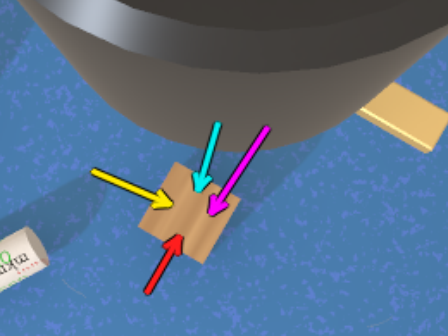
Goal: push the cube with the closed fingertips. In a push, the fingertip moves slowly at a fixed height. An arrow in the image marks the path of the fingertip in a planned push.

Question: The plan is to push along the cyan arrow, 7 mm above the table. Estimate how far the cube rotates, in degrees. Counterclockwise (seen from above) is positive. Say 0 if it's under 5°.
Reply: 0

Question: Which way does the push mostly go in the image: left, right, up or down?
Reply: down
